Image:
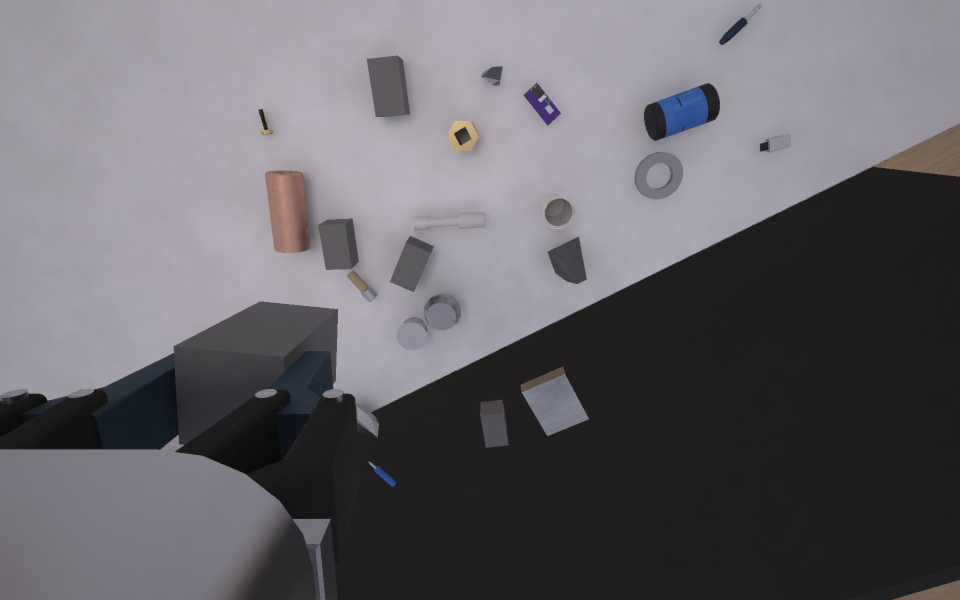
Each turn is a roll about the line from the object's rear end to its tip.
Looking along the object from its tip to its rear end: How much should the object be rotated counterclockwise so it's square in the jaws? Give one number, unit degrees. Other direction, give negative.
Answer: -6
